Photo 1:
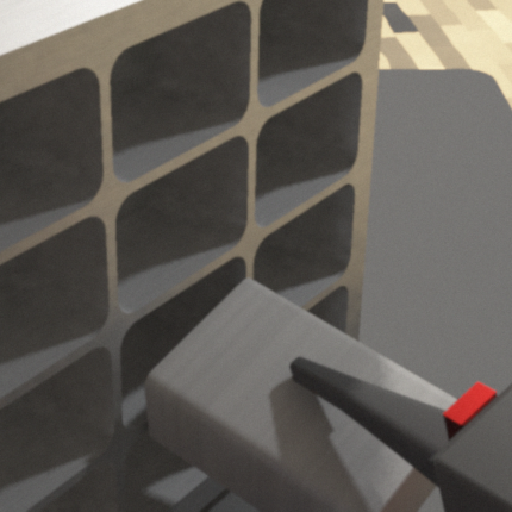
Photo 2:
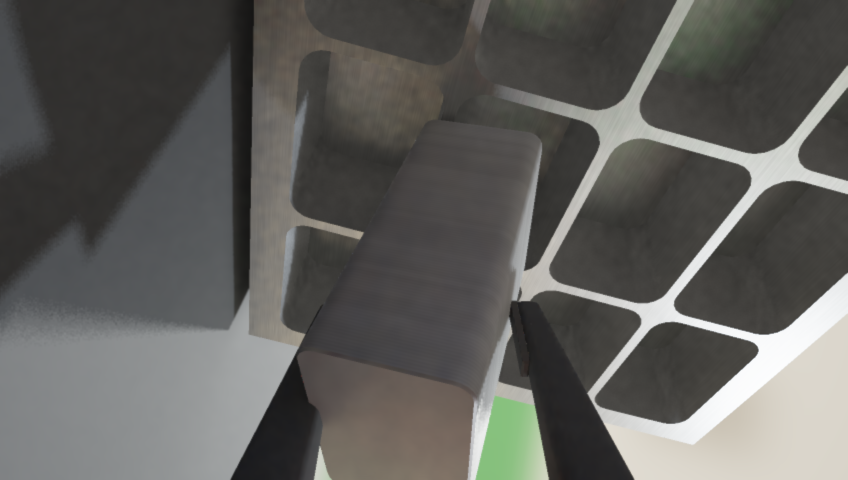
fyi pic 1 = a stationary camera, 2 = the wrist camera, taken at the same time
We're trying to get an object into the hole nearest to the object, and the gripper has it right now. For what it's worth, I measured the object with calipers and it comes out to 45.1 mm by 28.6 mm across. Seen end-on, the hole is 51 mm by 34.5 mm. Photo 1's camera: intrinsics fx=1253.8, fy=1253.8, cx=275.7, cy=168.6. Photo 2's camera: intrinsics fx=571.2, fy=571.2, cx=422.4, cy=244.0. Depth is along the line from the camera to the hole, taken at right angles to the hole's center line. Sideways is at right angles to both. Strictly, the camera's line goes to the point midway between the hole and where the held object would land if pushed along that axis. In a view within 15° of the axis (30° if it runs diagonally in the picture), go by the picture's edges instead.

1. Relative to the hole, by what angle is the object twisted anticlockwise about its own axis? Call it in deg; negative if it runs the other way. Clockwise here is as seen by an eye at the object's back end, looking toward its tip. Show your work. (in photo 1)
Across its tip, its midline runs from (146, 410) to (249, 306)
Matched to the hole, that would run from (147, 397) to (248, 318)
So it's rolled about 14° anticlockwise
Answer: 14
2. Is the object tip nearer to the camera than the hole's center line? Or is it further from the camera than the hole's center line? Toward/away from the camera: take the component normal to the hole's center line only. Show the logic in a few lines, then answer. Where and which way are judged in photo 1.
Photo 1: tip at (200, 356), hole at (186, 341)
Photo 2: tip at (477, 202), hole at (502, 193)
Let g be the gap along the axis, d the offset away from photo 1's camera, and s the offset downward in photo 1
s ≈ 2.0 mm
In photo 1 it looks 5.1 mm out along the axis: 0.85 g + 0.53 d = 5.1
In photo 2 it looks -6.2 mm across the axis (right is positive): -0.87 d - 0.5 s = -6.2
Solving: g = 2.3 mm, d = 6.0 mm
Answer: Further
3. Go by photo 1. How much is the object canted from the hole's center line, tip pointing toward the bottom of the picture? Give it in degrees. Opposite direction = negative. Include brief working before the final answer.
Tip at (200, 356)
50 mm back along its center line: (350, 451)
If it were straight, that would be at (350, 433)
The difference has a component of 16.1 px toward the bottom of the picture
At about 3.97 px/mm, that's 16.1 / 3.97 = 4.1 mm
Its back end leans asin(4.1 / 50) = 5° that way, so its tip points toward the top of the picture
Answer: -5
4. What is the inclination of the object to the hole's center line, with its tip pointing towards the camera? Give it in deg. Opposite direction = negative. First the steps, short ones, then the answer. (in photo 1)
If it were straight, the object would be seen about 59° from end-on
It's seen about 66° from end-on
Its back end leans 66 - 59 = 7° further from the camera, so its tip points nearer to the camera
Answer: 7
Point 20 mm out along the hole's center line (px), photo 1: (244, 370)
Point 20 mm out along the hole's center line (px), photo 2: (499, 246)
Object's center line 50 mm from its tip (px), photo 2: (422, 354)
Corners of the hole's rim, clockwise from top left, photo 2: (464, 88), (609, 128), (531, 276), (416, 246)
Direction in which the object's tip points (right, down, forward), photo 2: [0.28, -0.65, 0.71]
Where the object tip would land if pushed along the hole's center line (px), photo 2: (477, 196)
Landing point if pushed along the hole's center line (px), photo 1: (193, 352)
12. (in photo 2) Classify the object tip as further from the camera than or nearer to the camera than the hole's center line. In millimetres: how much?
Further, 1.5 mm
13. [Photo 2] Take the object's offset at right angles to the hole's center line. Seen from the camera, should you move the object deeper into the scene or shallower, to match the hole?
Shallower
